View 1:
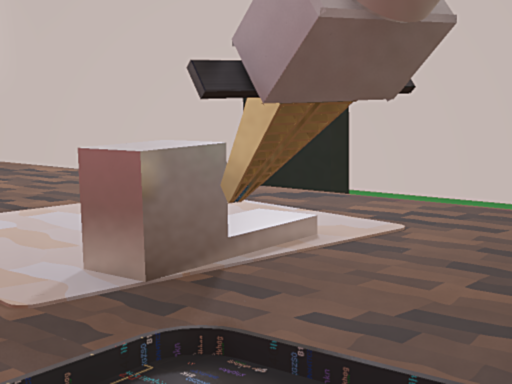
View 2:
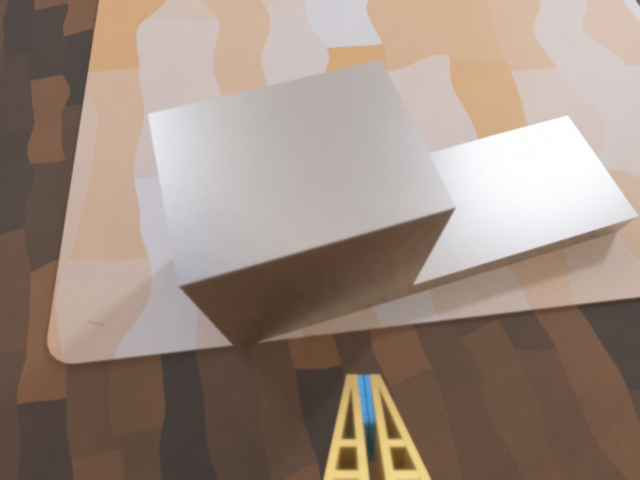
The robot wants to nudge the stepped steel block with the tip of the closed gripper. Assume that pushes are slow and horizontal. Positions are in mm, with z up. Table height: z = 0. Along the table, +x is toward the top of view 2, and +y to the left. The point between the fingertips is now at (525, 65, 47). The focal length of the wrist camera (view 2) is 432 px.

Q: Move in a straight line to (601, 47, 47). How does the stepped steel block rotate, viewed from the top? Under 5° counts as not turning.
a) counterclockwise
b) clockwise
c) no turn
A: a

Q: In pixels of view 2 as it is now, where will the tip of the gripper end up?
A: (406, 153)

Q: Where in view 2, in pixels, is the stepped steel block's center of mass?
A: (347, 216)

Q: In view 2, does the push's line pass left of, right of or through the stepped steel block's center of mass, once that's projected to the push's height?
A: Right of it

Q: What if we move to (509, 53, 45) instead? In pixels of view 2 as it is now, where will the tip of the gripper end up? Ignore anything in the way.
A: (411, 463)

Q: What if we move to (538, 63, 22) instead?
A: (359, 357)
